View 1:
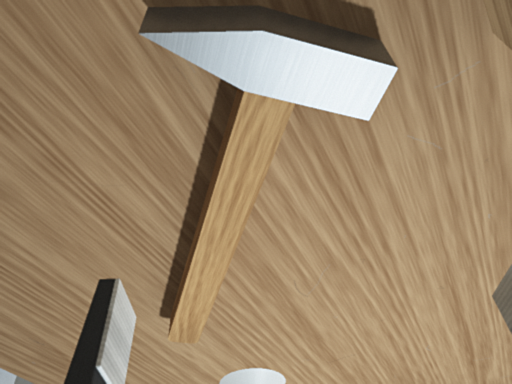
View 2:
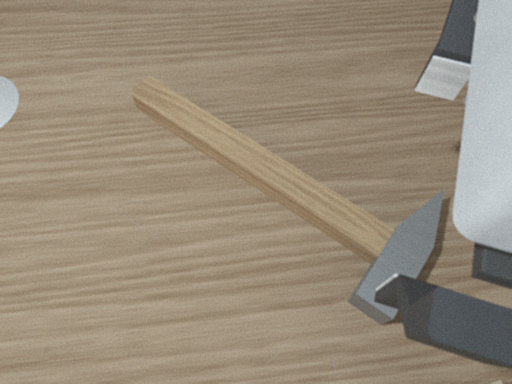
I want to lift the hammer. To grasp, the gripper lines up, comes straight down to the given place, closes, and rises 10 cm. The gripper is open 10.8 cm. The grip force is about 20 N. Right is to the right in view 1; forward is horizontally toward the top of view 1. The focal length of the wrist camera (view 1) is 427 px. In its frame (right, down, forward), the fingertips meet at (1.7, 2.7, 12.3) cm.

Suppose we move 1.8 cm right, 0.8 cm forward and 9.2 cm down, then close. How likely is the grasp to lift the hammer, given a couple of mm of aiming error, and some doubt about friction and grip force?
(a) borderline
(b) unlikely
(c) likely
a

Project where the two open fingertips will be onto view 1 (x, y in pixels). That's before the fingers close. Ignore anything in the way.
(202, 101) and (451, 88)

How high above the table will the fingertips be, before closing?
1.8 cm

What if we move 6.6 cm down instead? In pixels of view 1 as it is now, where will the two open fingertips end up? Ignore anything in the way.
(156, 154) and (426, 139)

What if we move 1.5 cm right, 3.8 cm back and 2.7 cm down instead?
(197, 290) and (468, 274)
